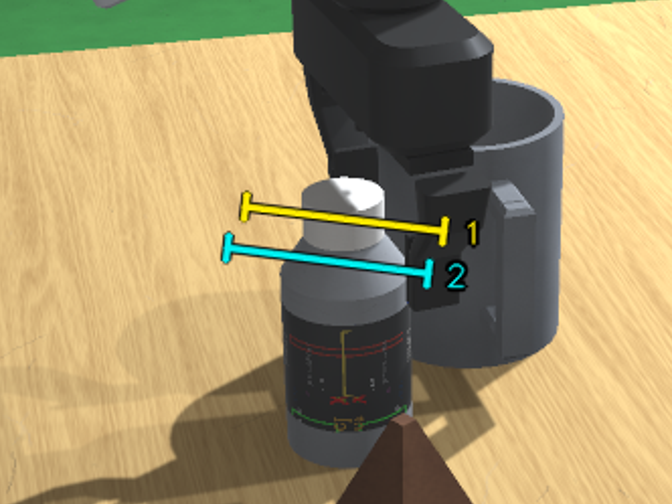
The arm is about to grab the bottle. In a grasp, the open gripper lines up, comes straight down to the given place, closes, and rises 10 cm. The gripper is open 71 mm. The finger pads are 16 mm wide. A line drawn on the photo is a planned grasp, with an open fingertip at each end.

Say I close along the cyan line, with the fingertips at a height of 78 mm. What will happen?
It slips out of the fingers as they lift.
